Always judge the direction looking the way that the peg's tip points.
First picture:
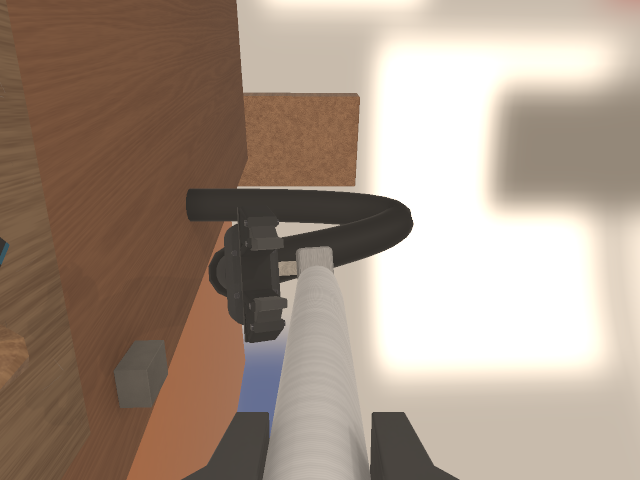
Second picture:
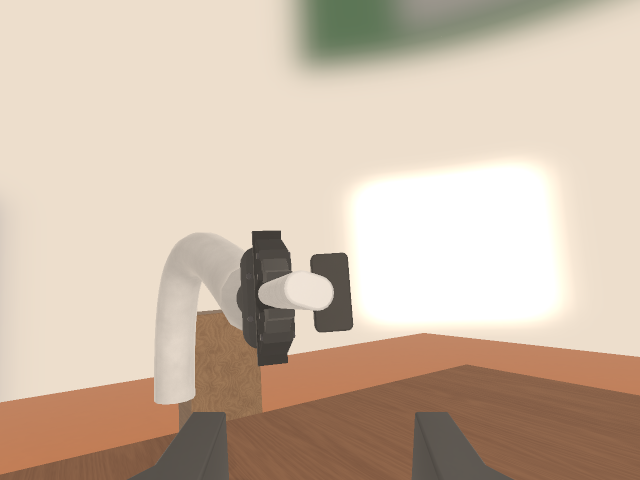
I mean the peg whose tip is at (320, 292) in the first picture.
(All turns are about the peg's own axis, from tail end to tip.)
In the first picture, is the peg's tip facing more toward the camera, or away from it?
Away
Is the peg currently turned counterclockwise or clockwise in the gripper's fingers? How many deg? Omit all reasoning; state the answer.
Counterclockwise, 21°
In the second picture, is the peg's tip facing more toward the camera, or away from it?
Toward
